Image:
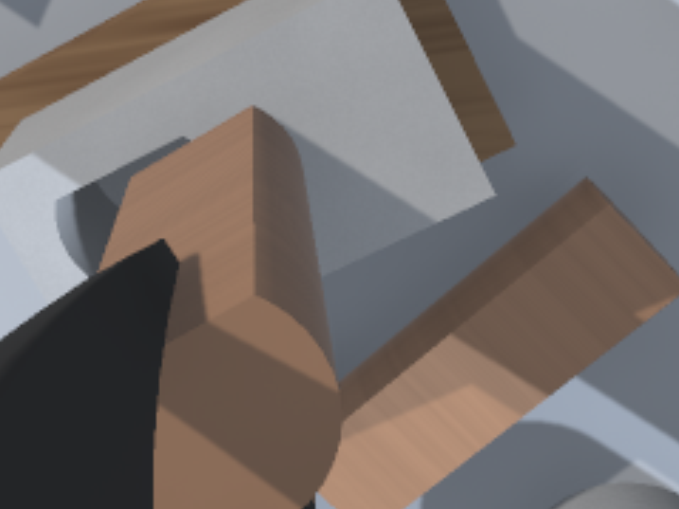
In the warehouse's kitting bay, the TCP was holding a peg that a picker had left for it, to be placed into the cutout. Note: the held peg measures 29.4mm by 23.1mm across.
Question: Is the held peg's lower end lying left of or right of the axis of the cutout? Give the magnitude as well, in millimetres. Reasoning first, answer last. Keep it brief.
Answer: Tip at [217, 182], cutout at [144, 214]
Gap along the axis ≈ 0.8 mm
Pushed straight in, it lands at [217, 181]
Its miss has a component of 63.0 px right
Scale that way ≈ 5.83 px/mm
Offset = 63.0 / 5.83 = 10.8 mm
Answer: 10.8 mm right

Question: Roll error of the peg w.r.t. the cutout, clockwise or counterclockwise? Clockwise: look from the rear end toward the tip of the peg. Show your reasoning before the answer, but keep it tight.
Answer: Across its tip, its midline runs from [144, 224] to [291, 139]
Matched to the cutout, that would run from [142, 220] to [294, 143]
So it's rolled about 3° counterclockwise
Answer: Counterclockwise

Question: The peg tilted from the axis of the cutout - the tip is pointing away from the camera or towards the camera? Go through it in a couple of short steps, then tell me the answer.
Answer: Tip at [217, 182]
50 mm back along its center line: [206, 290]
If it were straight, that would be at [199, 304]
The difference has a component of 14.8 px towards the camera
At about 7.1 px/mm, that's 14.8 / 7.1 = 2.1 mm
Its rear end leans asin(2.1 / 50) = 2° that way, so its tip points away from the camera
Answer: Away

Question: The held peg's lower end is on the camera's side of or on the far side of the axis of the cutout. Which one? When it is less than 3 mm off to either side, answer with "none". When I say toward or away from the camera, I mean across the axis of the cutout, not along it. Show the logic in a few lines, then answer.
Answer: Tip at [217, 182], cutout at [144, 214]
Gap along the axis ≈ 0.8 mm
Pushed straight in, it lands at [217, 181]
Its miss has a component of 48.9 px towards the camera
Scale that way ≈ 5.5 px/mm
Offset = 48.9 / 5.5 = 8.9 mm
Answer: Camera's side

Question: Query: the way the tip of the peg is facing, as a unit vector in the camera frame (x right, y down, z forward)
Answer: [0.06, -0.27, 0.96]
